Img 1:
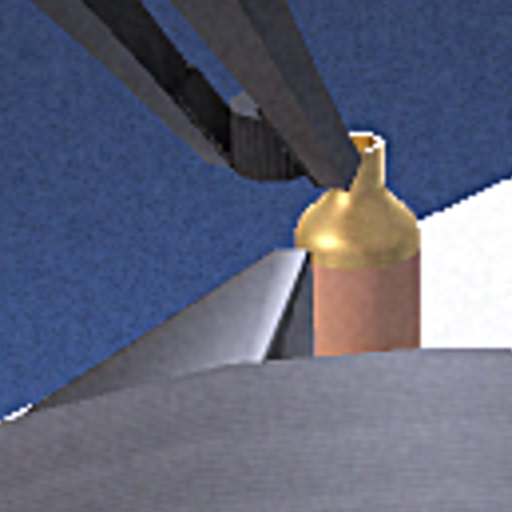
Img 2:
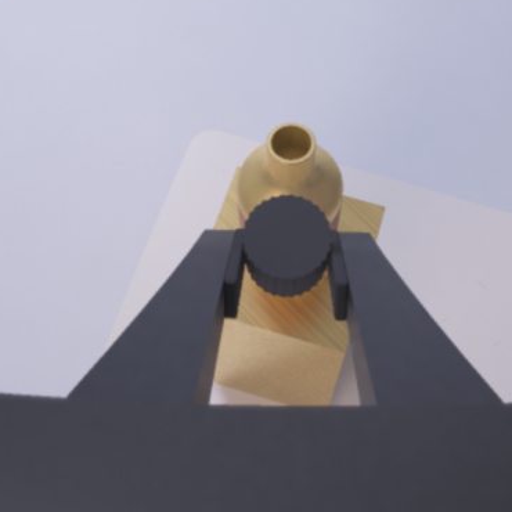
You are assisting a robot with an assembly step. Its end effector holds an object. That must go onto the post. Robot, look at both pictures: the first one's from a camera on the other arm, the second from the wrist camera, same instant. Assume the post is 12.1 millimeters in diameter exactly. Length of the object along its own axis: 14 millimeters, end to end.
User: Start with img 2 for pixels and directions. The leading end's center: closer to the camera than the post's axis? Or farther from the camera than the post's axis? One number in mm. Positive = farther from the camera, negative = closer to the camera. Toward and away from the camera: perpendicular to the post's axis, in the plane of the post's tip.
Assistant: -32.1
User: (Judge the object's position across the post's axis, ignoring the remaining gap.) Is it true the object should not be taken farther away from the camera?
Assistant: No
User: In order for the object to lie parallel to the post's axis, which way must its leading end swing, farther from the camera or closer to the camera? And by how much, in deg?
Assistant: closer, 5°
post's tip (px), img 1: (357, 142)
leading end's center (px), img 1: (276, 164)
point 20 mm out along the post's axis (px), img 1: (357, 57)
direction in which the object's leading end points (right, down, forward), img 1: [0.02, 0.94, 0.34]
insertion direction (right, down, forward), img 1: [-0.01, 0.96, 0.27]
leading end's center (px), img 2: (286, 257)
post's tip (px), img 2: (291, 142)
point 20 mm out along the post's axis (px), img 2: (292, 94)
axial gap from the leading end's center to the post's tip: 4.8 mm
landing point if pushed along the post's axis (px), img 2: (286, 266)
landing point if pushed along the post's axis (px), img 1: (276, 185)
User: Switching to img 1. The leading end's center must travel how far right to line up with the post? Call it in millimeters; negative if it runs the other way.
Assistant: 17.7
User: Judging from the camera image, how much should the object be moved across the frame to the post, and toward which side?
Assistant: 17.7 mm toward the right
